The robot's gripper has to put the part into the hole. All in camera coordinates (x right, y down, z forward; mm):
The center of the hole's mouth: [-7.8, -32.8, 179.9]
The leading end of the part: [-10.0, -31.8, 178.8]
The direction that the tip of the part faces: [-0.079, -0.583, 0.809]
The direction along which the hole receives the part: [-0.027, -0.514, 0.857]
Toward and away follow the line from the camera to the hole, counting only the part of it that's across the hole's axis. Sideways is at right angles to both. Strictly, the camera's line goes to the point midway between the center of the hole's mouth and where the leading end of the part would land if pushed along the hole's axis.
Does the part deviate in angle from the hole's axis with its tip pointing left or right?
Left
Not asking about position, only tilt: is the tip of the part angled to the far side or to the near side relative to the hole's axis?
Near side
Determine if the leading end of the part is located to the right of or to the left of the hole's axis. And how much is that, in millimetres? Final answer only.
Left, 2 mm
